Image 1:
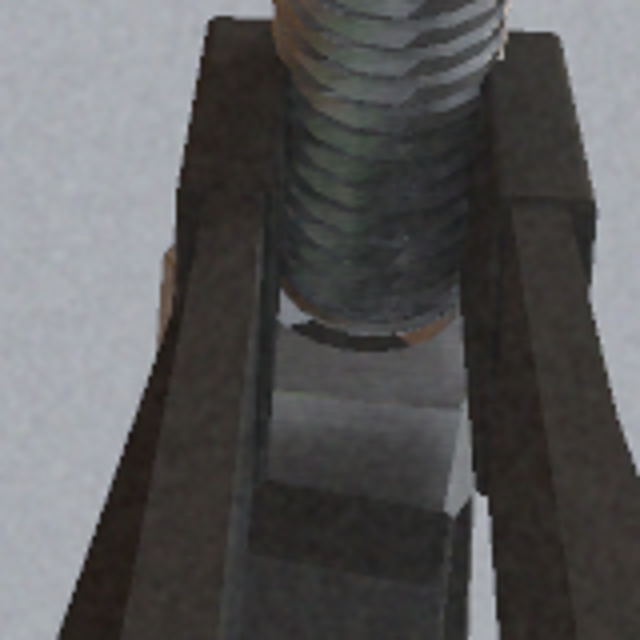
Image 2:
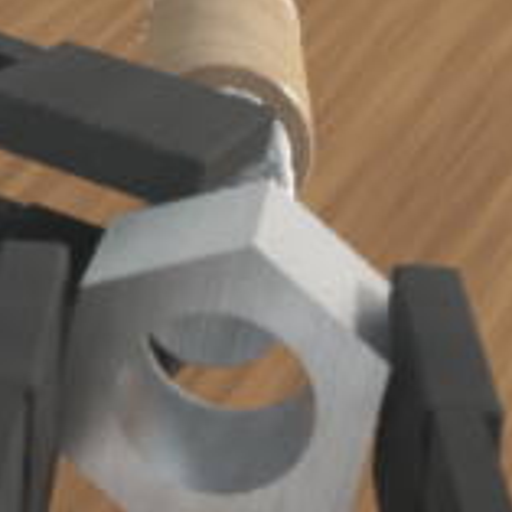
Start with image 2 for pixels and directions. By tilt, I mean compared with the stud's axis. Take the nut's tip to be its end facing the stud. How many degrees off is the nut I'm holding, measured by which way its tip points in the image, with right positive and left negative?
7.5°

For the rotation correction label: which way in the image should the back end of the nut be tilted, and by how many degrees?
Right, 7.5°

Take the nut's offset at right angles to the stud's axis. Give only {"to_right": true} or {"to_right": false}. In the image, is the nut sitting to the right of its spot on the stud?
{"to_right": true}

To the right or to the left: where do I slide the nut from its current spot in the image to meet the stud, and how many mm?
To the left, 2.0 mm

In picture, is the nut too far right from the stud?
Yes

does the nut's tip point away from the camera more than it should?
no

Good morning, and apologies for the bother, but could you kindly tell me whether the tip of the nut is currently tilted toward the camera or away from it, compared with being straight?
Toward

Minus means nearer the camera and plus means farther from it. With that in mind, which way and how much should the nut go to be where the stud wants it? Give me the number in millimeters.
-1.4 mm

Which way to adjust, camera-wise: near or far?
Near.
